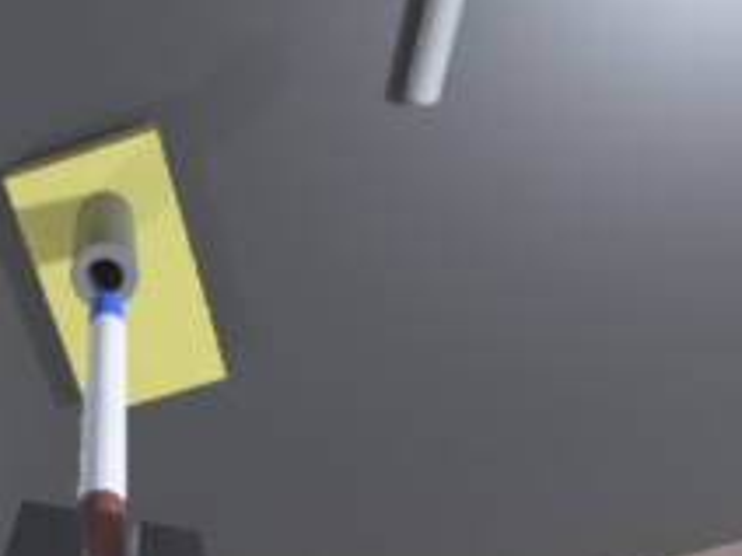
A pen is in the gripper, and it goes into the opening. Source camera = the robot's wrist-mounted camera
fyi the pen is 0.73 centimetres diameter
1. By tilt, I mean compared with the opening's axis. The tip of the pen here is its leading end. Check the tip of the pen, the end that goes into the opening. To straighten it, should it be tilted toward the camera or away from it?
Away from it
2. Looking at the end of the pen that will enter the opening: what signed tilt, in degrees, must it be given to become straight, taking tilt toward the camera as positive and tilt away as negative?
-10°
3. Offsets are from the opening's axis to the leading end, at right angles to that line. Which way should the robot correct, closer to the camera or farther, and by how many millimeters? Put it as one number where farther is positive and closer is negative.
+2.2 mm
